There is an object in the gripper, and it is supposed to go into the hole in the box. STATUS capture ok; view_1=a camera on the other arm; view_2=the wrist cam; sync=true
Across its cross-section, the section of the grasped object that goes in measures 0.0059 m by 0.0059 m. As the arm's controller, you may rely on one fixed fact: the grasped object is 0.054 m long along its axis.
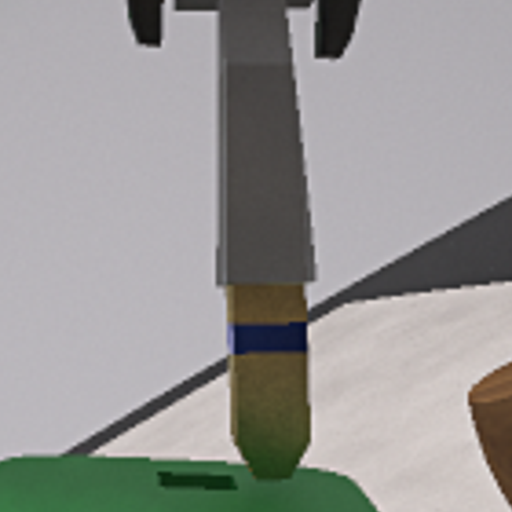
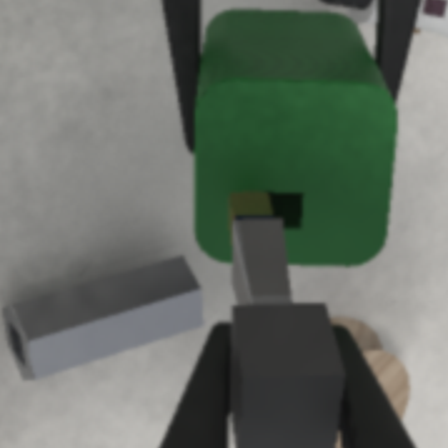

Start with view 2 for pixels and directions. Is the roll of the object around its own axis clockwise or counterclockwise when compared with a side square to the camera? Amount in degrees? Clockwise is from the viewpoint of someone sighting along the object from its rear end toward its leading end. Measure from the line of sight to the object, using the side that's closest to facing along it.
clockwise, 11 deg
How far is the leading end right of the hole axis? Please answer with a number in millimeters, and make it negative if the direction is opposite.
-5.7
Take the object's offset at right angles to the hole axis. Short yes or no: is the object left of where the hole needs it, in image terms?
Yes
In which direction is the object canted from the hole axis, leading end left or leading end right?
left
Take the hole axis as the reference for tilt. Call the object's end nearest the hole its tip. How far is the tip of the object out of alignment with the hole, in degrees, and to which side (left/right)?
4 degrees, left
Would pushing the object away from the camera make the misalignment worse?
No
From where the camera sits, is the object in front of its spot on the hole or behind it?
in front
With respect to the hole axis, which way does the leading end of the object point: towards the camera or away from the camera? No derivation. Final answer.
towards
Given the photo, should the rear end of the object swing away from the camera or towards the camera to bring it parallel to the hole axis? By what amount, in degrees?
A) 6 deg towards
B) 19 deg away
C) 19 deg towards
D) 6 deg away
A
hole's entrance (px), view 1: (197, 481)
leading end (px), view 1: (271, 478)
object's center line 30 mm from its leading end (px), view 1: (256, 111)
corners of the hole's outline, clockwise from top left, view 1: (157, 472), (232, 475), (238, 490), (159, 487)
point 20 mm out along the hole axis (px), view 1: (210, 239)
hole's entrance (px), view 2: (282, 210)
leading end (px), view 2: (246, 199)
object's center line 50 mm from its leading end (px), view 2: (285, 403)
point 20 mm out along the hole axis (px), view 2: (288, 266)
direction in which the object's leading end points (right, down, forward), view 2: [-0.06, -0.59, 0.81]
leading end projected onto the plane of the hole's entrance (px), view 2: (246, 197)
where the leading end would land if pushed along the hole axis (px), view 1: (270, 490)
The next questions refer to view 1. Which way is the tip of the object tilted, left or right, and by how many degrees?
Right, 5 degrees
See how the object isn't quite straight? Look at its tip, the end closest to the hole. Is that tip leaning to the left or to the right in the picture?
Right
